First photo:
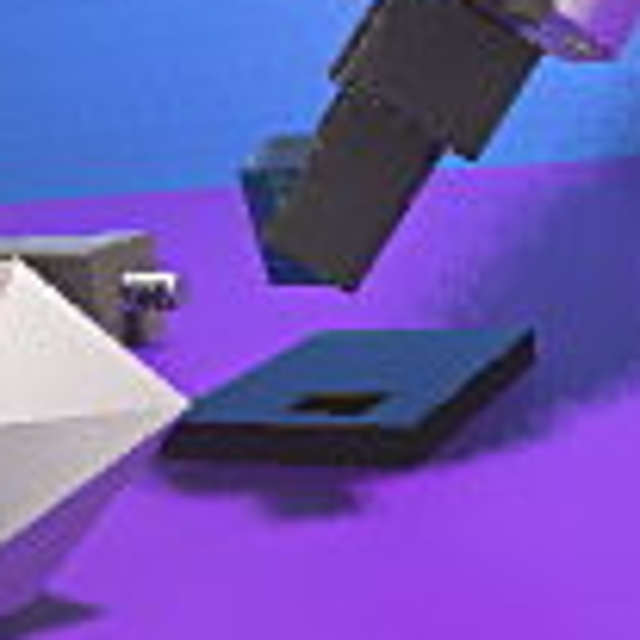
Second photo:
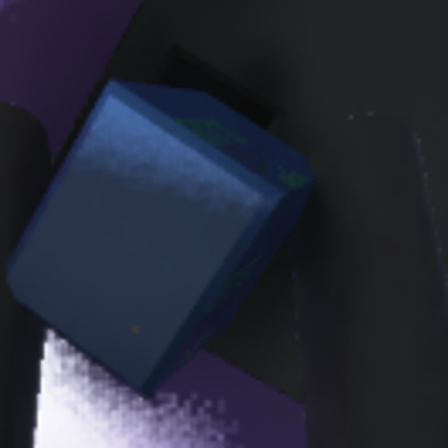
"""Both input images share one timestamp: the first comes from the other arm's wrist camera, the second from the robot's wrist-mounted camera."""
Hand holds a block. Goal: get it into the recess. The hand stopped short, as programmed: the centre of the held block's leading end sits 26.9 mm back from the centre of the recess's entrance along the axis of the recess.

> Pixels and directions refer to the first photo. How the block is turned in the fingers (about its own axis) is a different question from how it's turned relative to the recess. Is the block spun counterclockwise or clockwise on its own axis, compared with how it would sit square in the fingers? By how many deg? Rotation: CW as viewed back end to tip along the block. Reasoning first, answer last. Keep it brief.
Across its tip, its midline runs from [287, 269] to [359, 269]
Square in the fingers, that would run from [284, 280] to [361, 259]
So it's rolled about 30° clockwise
Answer: clockwise, 30 degrees

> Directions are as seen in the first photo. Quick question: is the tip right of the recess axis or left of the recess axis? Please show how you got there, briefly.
Tip at [322, 269], recess at [333, 402]
Gap along the axis ≈ 26.9 mm
Pushed straight in, it lands at [338, 399]
Its miss has a component of 4.9 px right
Scale that way ≈ 4.94 px/mm
Offset = 4.9 / 4.94 = 1.0 mm
Answer: right

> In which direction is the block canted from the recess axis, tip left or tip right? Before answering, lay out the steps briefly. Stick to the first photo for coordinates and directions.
Tip at [322, 269]
20 mm back along its center line: [299, 181]
If it were straight, that would be at [311, 170]
The difference has a component of 12.6 px left
At about 5.11 px/mm, that's 12.6 / 5.11 = 2.5 mm
Its back end leans asin(2.5 / 20) = 7° that way, so its tip points right
Answer: right

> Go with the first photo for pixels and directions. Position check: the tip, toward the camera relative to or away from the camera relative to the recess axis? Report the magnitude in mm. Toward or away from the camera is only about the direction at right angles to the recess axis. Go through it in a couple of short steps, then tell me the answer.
Tip at [322, 269], recess at [333, 402]
Gap along the axis ≈ 26.9 mm
Pushed straight in, it lands at [338, 399]
Its miss has a component of 2.6 px away from the camera
Scale that way ≈ 1.27 px/mm
Offset = 2.6 / 1.27 = 2.0 mm
Answer: away, 2.0 mm

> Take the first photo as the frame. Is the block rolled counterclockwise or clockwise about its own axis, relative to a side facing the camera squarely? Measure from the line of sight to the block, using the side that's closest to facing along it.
clockwise

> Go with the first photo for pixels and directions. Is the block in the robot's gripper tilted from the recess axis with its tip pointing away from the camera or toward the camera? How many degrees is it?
away, 18 degrees

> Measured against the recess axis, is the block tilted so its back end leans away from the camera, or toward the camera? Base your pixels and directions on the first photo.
toward
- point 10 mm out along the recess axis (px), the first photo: [328, 354]
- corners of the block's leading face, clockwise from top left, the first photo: [299, 254], [370, 253], [348, 286], [275, 286]
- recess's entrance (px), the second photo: [189, 148]
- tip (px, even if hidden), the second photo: [219, 208]
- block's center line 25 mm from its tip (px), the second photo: [135, 241]
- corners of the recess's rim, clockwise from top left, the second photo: [176, 54], [277, 115], [201, 236], [103, 180]
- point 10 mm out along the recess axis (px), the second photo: [192, 163]
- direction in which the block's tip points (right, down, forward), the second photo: [0.31, -0.14, 0.94]
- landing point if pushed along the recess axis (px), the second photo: [204, 157]
